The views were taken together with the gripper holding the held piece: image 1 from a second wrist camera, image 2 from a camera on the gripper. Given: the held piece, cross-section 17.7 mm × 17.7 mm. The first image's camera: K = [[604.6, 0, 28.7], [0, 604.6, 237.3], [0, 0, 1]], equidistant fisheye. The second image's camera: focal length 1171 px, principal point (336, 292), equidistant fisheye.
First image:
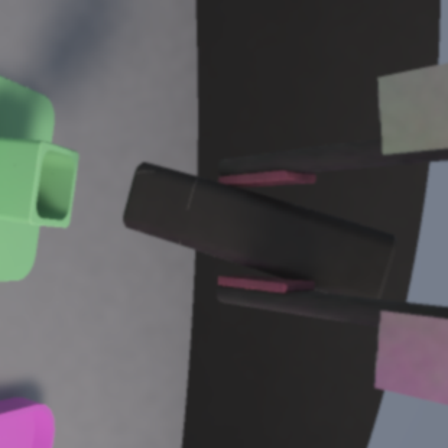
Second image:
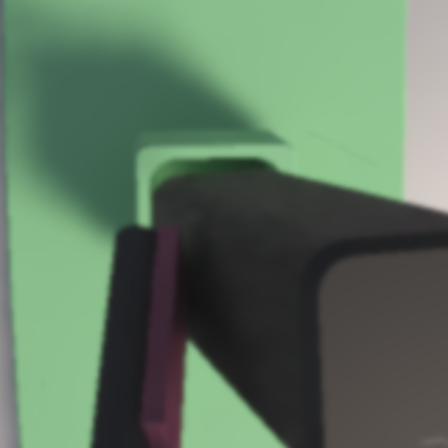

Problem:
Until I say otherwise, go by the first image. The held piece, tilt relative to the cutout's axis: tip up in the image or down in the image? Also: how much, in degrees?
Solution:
8 degrees up
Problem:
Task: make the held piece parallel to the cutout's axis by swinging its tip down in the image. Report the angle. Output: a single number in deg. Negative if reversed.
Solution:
8
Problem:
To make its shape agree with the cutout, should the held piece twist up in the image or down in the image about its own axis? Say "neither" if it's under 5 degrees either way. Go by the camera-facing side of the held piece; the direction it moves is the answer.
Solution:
neither
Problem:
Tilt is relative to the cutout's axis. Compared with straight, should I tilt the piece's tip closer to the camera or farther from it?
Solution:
Farther from the camera.
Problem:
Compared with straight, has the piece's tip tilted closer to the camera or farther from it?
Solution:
Closer to the camera.
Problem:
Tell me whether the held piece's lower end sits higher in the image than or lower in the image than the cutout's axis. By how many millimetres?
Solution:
0.4 mm higher
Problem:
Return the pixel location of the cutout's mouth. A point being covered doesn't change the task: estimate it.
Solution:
(56, 186)
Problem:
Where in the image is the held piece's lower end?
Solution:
(139, 194)
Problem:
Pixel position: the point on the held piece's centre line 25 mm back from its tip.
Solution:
(227, 221)
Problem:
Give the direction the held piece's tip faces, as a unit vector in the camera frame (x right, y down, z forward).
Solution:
[-0.83, -0.29, 0.47]
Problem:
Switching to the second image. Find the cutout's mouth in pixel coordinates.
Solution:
(216, 224)
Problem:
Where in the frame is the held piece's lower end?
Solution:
(224, 244)
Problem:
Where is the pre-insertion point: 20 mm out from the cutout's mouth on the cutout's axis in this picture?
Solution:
(226, 247)
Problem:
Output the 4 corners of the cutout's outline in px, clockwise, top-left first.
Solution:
(148, 158), (283, 156), (283, 288), (151, 291)
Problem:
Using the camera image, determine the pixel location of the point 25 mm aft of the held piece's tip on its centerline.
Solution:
(276, 274)
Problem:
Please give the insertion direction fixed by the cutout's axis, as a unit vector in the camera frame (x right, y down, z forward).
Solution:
[-0.16, -0.20, 0.97]
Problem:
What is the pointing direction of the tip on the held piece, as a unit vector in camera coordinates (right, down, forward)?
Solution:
[-0.30, -0.16, 0.94]
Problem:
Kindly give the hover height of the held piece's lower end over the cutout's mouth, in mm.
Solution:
24.7
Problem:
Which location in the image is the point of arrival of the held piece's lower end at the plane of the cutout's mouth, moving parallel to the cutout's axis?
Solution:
(213, 216)
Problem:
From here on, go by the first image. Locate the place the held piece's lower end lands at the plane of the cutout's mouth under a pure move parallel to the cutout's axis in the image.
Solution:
(58, 184)
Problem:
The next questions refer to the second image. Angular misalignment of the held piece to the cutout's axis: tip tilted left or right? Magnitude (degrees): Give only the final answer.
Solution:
8 degrees left
